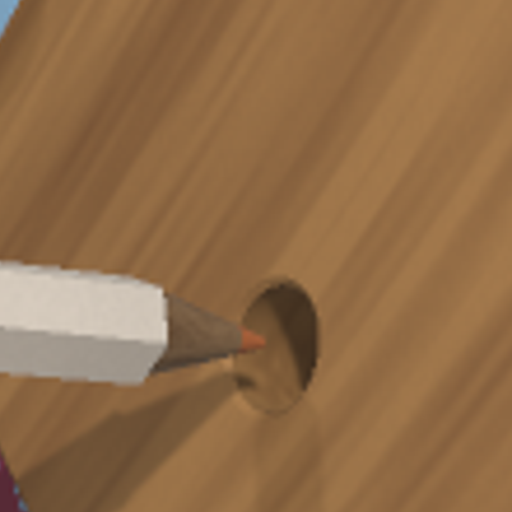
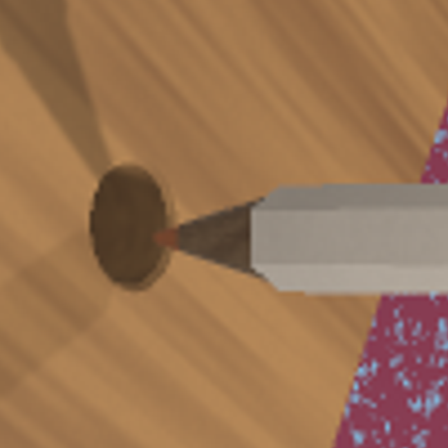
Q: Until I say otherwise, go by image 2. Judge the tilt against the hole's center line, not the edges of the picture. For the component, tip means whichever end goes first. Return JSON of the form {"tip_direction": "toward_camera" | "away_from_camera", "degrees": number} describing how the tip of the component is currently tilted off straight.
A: {"tip_direction": "away_from_camera", "degrees": 2}
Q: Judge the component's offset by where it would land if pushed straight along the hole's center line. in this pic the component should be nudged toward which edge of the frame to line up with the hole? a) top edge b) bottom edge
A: a
